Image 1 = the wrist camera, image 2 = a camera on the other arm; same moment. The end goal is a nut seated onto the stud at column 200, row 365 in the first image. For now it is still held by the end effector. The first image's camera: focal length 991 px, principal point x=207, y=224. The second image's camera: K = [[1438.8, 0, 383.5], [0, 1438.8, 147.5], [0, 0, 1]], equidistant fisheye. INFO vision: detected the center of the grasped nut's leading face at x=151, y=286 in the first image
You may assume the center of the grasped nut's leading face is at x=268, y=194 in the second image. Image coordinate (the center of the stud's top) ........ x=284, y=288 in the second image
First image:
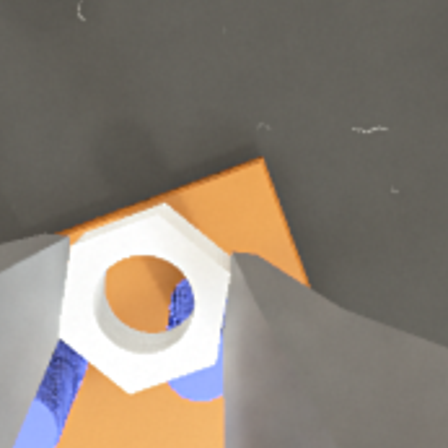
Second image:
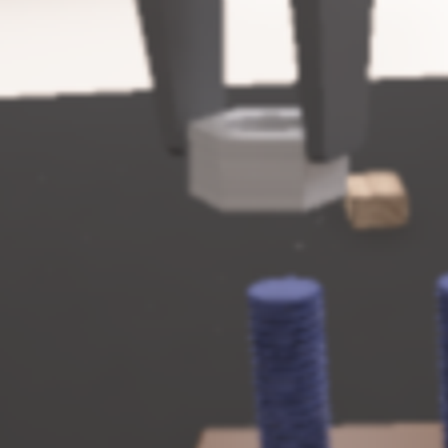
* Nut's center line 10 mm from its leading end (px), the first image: x=145, y=299
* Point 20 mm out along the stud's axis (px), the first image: x=200, y=398
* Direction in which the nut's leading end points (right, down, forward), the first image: [0.04, -0.15, 0.99]
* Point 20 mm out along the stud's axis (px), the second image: x=278, y=194
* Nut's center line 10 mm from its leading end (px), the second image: x=267, y=142
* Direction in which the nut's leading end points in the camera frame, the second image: [0.00, 0.98, 0.21]
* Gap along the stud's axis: 25.5 mm
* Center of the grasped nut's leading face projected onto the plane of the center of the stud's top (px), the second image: x=277, y=323
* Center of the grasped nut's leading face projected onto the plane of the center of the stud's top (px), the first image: x=158, y=257

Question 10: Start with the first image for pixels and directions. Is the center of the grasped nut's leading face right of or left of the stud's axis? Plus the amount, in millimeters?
Left, 8.4 mm

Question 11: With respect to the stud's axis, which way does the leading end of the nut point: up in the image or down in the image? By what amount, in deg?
0°

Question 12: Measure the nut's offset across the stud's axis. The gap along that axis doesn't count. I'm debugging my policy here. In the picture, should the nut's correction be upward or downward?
Downward

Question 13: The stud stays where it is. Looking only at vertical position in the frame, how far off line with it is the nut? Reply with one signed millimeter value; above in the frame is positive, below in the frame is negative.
+22.0 mm
